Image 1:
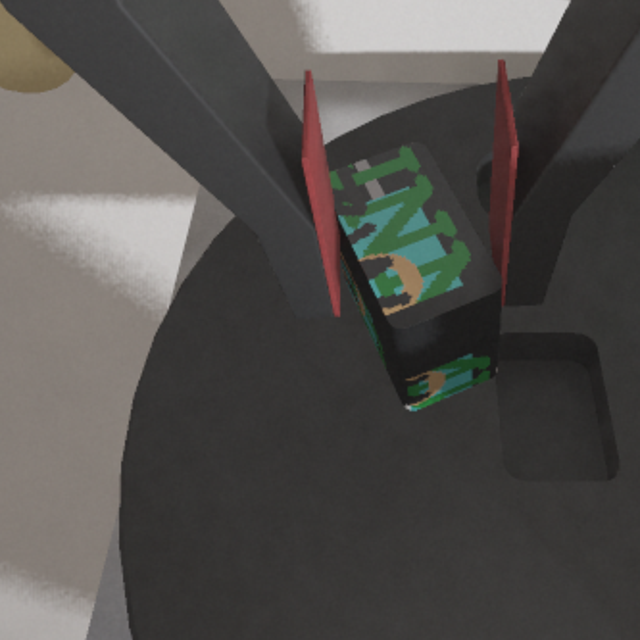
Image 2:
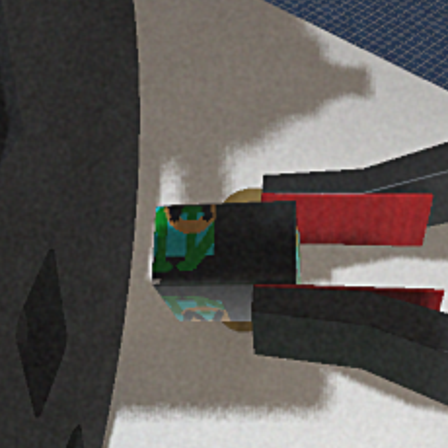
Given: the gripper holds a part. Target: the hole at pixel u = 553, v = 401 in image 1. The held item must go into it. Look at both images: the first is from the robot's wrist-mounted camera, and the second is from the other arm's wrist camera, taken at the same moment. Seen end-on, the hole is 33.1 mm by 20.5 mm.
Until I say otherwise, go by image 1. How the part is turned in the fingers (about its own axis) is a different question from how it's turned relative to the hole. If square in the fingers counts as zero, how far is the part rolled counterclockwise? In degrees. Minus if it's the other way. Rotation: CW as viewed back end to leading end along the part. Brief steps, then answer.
Across its leading end, its midline runs from (372, 340) to (464, 303)
Square in the fingers, that would run from (369, 324) to (468, 317)
So it's rolled about 20° counterclockwise
=> 20

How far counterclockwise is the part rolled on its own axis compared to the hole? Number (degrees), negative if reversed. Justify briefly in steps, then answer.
Across its leading end, its midline runs from (372, 340) to (464, 303)
Matched to the hole, that would run from (369, 323) to (468, 319)
So it's rolled about 23° counterclockwise
=> 23

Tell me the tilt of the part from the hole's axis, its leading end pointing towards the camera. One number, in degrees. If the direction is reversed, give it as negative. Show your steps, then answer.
If it were straight, the part would be seen about 41° from end-on
It's seen about 29° from end-on
Its back end leans 41 - 29 = 12° towards the camera, so its leading end points away from the camera
=> -12

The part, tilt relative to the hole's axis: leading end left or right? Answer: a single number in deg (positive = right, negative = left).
3

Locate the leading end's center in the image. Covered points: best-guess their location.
(418, 321)

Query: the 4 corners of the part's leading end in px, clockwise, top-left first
(341, 272), (429, 238), (502, 373), (406, 414)

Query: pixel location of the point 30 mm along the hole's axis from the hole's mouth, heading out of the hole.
(580, 292)

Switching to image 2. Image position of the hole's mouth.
(44, 336)

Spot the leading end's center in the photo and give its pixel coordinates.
(169, 266)

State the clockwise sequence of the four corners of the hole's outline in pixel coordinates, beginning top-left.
(53, 240), (68, 343), (37, 425), (13, 328)

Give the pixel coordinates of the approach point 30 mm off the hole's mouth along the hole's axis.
(198, 368)

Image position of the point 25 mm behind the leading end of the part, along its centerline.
(287, 264)

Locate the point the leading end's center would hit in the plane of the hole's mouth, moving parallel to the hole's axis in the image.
(84, 251)

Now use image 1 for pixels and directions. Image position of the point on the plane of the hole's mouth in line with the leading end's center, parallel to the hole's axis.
(415, 387)

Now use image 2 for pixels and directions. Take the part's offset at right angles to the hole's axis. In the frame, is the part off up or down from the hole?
up

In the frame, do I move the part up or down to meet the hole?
down
